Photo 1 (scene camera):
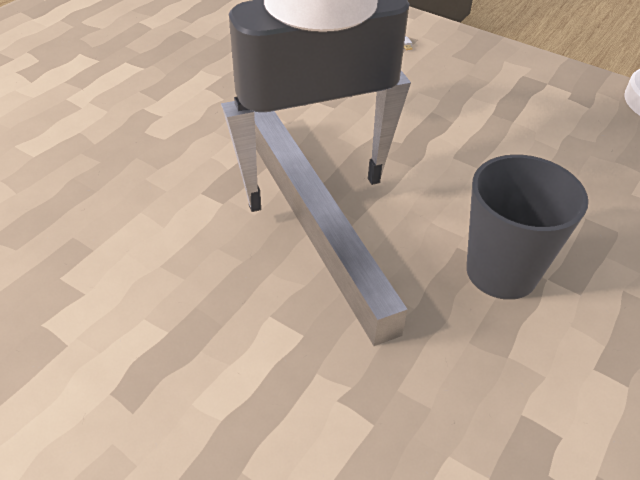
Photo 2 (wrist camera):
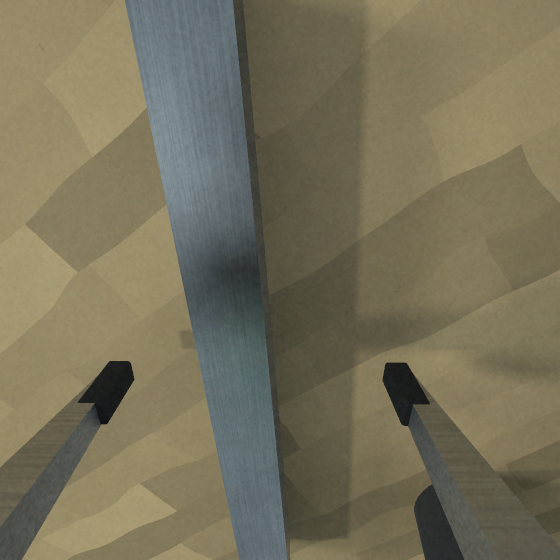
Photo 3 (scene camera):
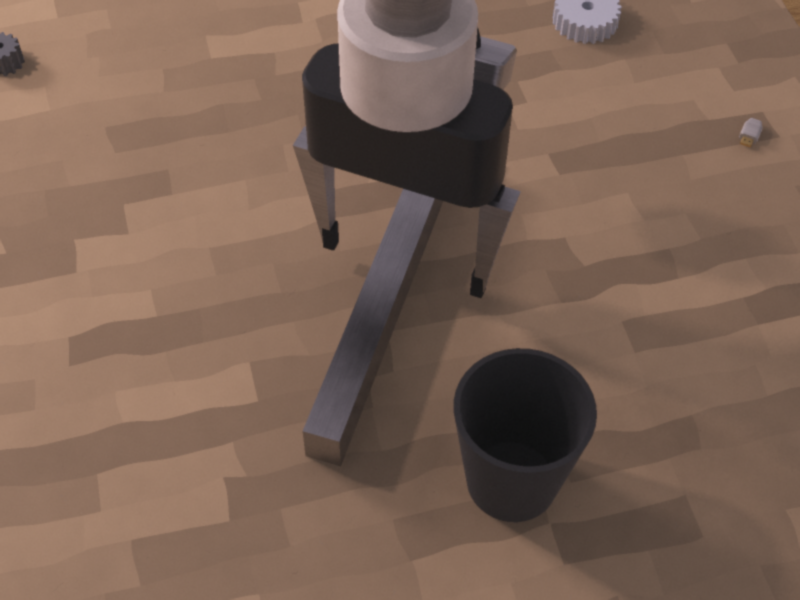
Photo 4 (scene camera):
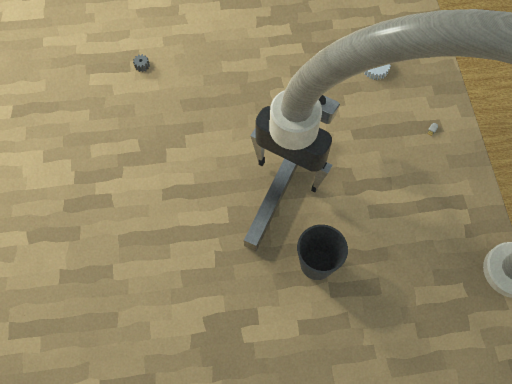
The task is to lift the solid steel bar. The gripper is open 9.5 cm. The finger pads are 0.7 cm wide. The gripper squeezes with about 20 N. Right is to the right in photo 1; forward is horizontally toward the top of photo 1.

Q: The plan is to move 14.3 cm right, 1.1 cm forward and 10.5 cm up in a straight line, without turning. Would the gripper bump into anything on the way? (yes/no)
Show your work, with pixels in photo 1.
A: Path of the gripper's tip: (315, 193) to (516, 78)
Height above the table: 1.9 cm to 12.4 cm
Nothing is in the way.
Answer: no
